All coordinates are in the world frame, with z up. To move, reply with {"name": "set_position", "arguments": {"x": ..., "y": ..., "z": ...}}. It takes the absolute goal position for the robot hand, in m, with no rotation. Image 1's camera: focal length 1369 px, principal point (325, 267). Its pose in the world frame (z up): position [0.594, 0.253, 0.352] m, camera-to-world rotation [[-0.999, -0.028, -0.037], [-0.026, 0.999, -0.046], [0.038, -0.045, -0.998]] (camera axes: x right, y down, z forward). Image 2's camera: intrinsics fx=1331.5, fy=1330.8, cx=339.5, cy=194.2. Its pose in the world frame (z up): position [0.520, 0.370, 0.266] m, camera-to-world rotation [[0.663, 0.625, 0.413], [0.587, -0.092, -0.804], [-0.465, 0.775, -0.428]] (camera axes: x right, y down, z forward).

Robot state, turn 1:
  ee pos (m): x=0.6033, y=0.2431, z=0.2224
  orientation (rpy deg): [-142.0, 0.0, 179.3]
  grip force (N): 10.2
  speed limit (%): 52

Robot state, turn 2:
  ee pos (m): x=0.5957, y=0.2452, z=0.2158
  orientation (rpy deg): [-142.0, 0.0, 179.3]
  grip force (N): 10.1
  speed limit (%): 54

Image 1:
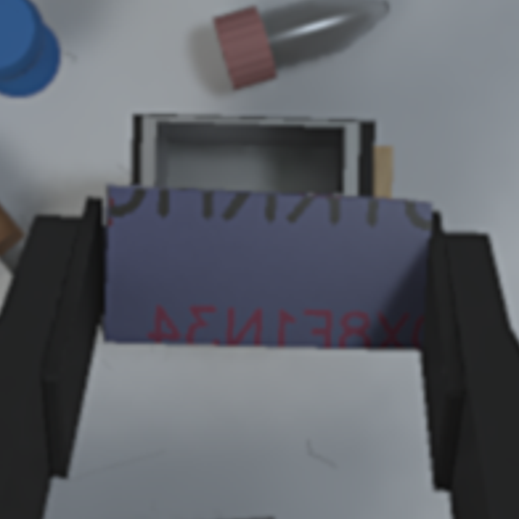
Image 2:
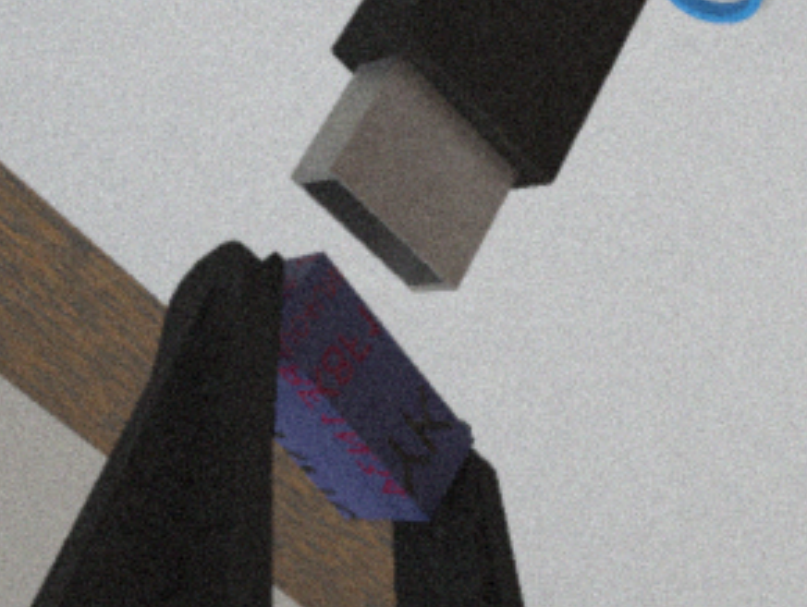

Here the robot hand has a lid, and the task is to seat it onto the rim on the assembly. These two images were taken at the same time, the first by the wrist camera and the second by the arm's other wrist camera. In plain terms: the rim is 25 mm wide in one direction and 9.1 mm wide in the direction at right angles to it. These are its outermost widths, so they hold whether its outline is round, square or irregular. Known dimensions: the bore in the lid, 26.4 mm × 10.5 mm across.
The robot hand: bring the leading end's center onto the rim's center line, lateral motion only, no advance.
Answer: {"name": "set_position", "arguments": {"x": 0.5967, "y": 0.2323, "z": 0.2158}}
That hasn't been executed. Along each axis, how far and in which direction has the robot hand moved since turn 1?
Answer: x=-0.0076, y=0.0021, z=-0.0066
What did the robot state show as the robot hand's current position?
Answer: x=0.5957, y=0.2452, z=0.2158
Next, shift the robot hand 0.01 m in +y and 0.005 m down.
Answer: {"name": "set_position", "arguments": {"x": 0.5957, "y": 0.2552, "z": 0.2108}}
